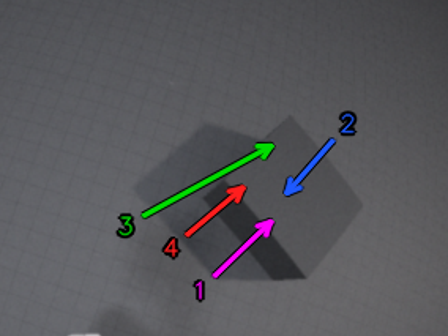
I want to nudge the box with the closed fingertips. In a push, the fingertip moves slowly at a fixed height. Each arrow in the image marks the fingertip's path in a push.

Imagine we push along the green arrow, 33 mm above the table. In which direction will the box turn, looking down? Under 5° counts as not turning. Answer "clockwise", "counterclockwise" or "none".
clockwise
